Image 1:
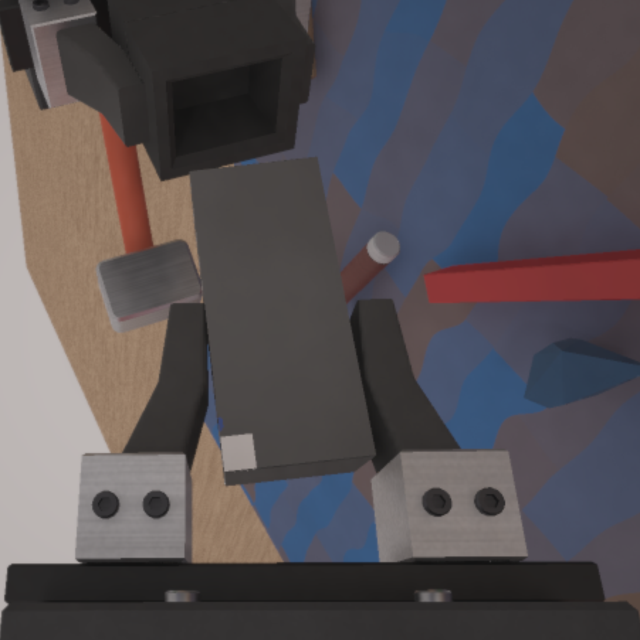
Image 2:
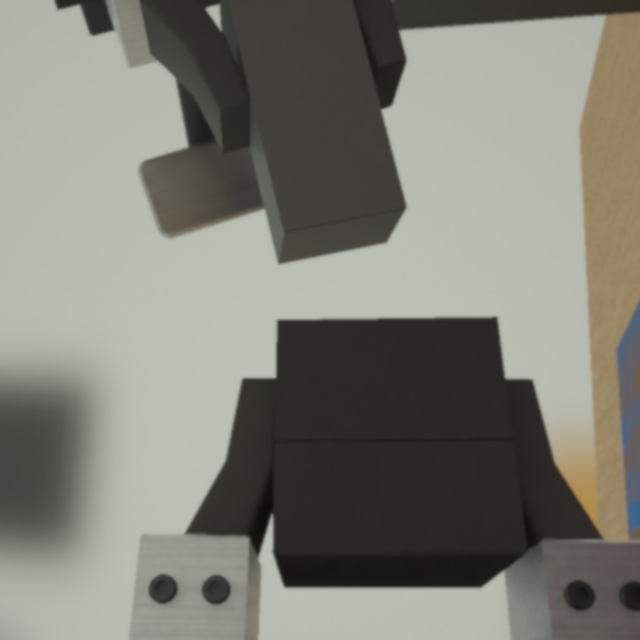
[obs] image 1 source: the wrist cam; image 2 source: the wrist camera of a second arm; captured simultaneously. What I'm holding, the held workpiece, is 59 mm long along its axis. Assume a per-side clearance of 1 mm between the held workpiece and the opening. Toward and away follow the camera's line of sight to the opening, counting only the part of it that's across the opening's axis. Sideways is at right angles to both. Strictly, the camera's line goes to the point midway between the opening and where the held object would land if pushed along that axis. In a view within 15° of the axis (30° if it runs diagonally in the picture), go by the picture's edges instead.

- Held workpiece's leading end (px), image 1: (251, 189)
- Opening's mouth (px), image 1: (230, 113)
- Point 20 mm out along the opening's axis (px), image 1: (262, 163)
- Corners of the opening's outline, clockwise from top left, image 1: (174, 86), (285, 62), (278, 137), (178, 161)
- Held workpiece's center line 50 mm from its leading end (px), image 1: (286, 421)
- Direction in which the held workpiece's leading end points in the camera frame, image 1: [-0.10, -0.93, 0.34]
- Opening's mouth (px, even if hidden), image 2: (379, 359)
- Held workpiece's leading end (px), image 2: (339, 238)
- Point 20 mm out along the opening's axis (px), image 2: (375, 270)
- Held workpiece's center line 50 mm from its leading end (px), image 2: (285, 23)
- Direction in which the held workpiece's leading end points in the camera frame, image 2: [0.23, 0.97, -0.11]
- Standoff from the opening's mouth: 30.4 mm
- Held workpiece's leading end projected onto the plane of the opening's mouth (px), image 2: (342, 367)
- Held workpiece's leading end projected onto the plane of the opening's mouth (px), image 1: (202, 108)
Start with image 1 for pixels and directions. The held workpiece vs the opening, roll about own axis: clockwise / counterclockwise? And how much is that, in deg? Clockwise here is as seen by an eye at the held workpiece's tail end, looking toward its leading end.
Counterclockwise, 5.0 degrees
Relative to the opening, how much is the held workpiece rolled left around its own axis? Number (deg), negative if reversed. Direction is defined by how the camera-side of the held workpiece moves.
5.0
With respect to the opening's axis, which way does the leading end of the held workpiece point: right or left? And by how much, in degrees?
Right, 19.2 degrees
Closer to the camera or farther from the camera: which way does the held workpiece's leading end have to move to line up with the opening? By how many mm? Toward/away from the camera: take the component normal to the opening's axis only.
Farther, 6.0 mm
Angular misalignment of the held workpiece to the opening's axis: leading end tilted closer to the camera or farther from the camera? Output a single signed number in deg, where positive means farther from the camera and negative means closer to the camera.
-9.6
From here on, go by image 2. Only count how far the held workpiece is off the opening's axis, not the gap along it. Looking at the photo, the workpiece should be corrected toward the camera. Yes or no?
Yes
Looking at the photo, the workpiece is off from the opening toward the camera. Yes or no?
No
